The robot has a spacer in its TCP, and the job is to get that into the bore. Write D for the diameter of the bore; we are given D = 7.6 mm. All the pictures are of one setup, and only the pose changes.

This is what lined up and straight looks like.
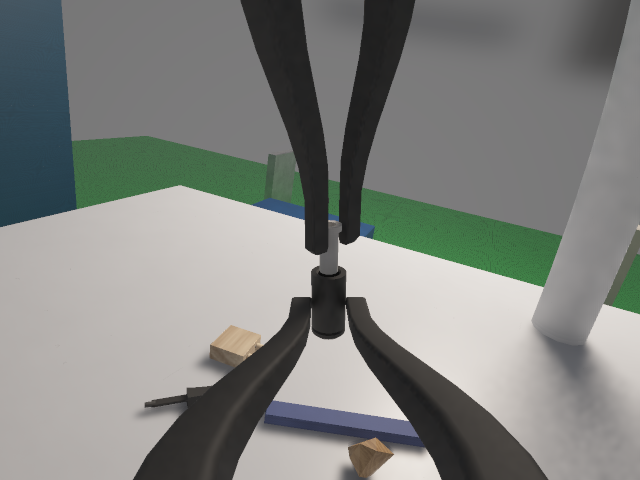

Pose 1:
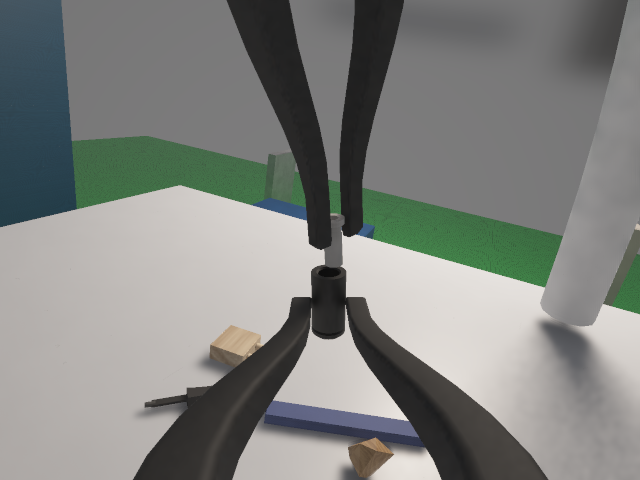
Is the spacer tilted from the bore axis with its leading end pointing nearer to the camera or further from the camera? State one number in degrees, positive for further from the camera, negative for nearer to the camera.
3
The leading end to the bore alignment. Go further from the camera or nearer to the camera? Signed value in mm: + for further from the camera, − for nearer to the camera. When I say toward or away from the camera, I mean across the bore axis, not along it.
-1.8
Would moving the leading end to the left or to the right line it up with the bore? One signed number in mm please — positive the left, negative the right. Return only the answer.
1.8
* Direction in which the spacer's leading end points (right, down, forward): [0.06, 0.92, 0.40]

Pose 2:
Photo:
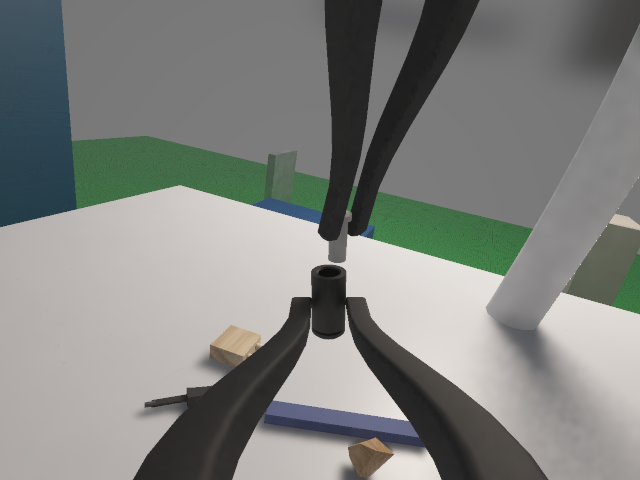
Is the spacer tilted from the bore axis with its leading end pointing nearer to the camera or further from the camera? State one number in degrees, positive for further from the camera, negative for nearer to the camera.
2
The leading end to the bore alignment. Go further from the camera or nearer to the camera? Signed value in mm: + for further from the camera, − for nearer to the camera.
-3.0
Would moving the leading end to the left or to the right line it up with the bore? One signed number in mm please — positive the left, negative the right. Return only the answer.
2.9
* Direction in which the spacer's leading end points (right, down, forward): [-0.03, 0.92, 0.39]

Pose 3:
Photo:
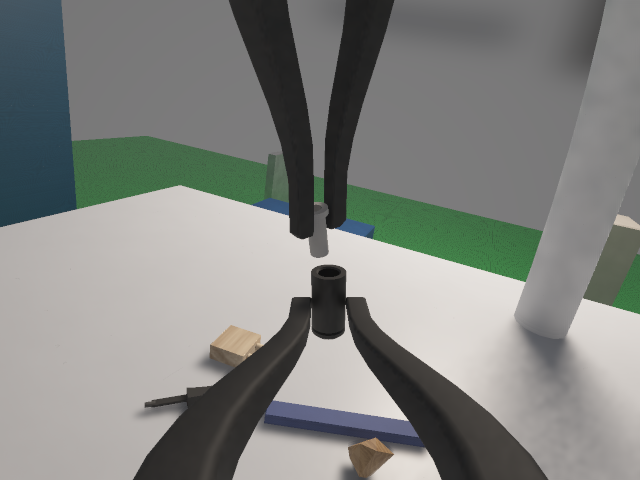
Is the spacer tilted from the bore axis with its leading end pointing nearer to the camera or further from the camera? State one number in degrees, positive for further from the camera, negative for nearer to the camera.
12
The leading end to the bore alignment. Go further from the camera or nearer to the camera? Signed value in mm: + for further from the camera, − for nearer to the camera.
1.4
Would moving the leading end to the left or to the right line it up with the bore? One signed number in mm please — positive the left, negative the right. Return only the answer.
-3.2
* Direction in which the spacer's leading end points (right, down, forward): [0.09, 0.84, 0.54]

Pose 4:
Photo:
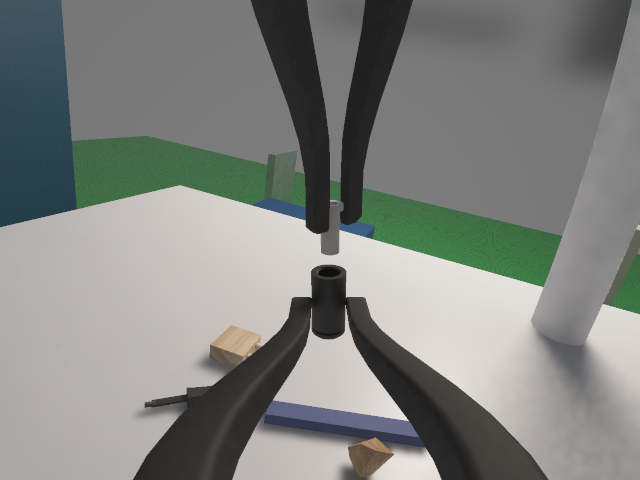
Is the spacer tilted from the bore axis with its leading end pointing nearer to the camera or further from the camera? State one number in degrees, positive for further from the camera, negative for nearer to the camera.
0
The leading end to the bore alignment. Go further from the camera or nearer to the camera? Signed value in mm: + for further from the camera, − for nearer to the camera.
0.4
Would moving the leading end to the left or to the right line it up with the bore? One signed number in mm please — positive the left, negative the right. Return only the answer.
0.4
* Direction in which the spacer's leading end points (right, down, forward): [0.00, 0.93, 0.36]

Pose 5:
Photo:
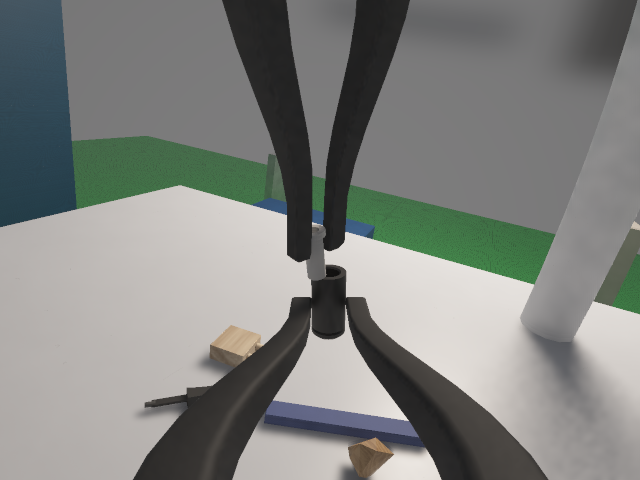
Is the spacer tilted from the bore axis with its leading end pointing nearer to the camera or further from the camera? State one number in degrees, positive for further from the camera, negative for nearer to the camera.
5
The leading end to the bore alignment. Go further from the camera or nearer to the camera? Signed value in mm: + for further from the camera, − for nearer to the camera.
4.2
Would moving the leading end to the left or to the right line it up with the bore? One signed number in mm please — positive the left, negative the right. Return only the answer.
-4.1
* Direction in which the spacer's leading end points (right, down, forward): [0.09, 0.90, 0.44]
